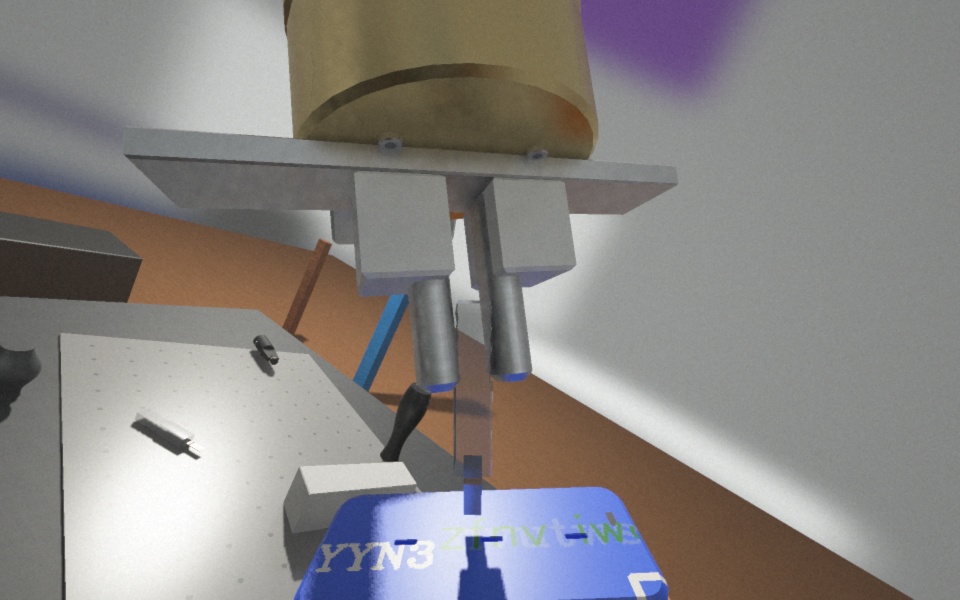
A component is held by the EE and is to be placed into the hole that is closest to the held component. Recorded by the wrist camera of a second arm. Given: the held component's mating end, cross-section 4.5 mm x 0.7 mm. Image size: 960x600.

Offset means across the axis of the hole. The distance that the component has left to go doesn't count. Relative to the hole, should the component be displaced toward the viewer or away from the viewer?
Toward the viewer

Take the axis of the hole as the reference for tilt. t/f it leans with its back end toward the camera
false

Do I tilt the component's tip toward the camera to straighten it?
No.

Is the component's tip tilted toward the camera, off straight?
Yes.

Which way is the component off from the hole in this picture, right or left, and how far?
Left, 4.6 mm

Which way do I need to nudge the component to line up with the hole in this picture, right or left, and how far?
Right, 4.6 mm

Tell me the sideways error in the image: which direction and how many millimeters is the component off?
Left, 4.6 mm

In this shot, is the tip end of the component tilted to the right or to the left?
It's tilted to the left.

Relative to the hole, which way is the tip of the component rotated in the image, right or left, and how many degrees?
Left, 2 degrees

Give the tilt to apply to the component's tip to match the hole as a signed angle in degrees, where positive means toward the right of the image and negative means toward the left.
+2°

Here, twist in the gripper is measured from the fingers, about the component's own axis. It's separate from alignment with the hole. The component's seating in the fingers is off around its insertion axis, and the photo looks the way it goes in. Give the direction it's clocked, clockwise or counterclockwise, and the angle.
clockwise, 21°

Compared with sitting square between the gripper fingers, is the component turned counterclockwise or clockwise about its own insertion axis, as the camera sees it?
Clockwise
